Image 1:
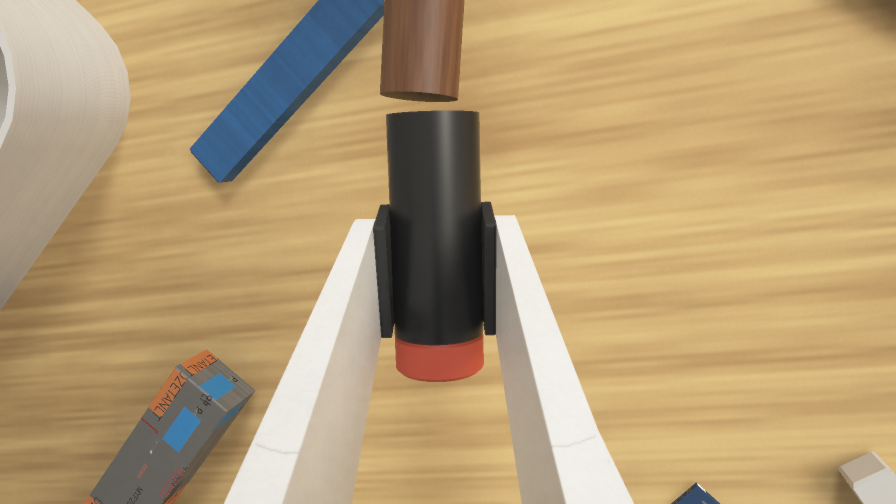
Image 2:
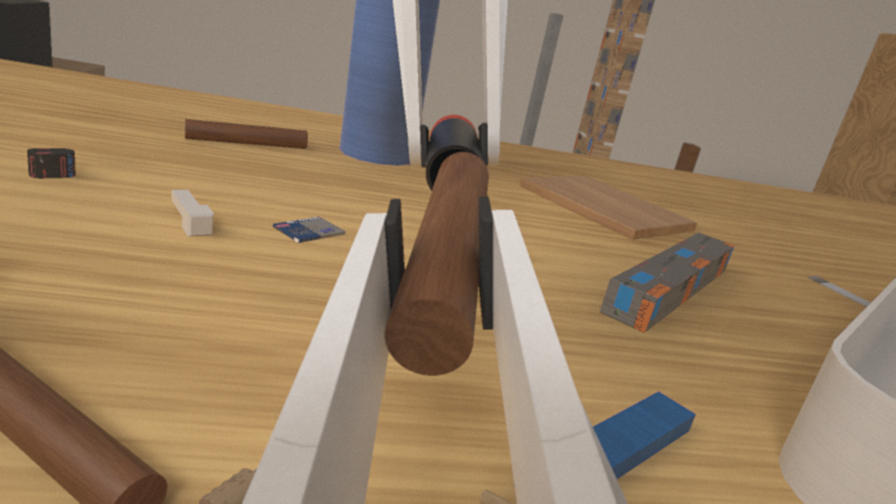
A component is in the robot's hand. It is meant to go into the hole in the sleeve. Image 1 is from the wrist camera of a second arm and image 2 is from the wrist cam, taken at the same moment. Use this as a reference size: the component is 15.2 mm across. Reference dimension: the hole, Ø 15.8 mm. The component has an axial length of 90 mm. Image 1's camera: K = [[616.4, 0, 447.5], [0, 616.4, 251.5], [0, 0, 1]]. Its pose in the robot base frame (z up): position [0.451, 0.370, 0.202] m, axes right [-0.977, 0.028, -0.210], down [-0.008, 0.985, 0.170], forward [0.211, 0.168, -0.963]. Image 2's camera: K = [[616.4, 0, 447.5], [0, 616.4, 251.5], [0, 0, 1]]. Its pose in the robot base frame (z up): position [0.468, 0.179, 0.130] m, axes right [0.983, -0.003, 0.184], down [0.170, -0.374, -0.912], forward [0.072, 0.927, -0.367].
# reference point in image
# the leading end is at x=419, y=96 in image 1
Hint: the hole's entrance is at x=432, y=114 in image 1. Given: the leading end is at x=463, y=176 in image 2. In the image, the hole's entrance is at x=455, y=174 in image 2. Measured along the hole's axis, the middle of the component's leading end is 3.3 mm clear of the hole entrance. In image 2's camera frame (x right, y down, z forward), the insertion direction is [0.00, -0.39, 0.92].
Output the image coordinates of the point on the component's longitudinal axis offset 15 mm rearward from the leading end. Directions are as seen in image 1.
x=423, y=16
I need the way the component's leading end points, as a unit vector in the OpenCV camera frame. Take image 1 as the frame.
[-0.06, 0.99, 0.13]
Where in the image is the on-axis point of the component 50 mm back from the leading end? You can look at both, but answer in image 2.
x=449, y=243
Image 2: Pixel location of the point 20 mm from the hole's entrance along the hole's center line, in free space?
x=456, y=193
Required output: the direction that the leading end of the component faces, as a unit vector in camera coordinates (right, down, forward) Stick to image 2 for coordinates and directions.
[0.09, -0.41, 0.91]
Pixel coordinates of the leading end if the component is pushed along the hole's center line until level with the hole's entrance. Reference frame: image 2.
x=463, y=173
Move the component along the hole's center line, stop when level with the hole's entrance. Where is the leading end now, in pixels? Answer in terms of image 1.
x=419, y=114
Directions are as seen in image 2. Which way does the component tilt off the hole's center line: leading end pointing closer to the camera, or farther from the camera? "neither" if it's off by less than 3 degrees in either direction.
neither
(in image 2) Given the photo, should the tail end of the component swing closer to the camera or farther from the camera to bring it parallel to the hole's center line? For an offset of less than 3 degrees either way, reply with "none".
none
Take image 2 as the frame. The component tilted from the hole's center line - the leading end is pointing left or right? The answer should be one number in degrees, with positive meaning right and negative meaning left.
5
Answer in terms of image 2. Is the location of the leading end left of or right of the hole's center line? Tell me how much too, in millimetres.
Right, 3 mm
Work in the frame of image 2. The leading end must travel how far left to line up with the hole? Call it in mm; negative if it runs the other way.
3
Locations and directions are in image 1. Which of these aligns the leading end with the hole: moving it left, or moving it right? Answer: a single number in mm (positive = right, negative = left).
3
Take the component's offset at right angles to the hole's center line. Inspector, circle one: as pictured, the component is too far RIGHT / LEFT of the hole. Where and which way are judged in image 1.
Left
